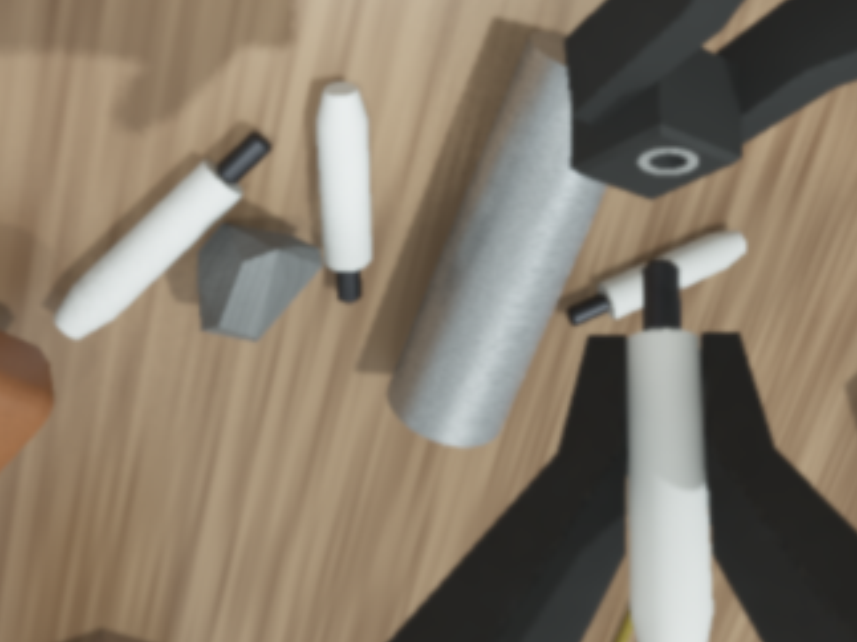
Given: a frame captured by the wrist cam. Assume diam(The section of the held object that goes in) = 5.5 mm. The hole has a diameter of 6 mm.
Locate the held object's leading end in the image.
[660, 263]
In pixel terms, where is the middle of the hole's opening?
[668, 161]
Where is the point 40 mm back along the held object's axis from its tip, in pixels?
[670, 568]
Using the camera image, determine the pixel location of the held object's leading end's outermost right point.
[673, 263]
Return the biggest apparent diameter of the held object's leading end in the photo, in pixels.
27 px
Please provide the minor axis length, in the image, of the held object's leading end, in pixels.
9 px
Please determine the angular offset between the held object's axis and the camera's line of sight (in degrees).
70°
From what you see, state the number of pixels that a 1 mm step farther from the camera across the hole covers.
2.9
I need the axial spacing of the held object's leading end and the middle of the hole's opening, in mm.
15.7 mm
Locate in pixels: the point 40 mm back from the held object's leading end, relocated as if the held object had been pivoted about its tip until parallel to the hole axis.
[664, 567]
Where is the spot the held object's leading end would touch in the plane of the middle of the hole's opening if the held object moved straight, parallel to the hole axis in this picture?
[659, 163]
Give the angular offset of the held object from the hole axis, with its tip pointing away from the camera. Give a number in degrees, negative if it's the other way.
-1
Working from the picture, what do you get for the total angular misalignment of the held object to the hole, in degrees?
1°
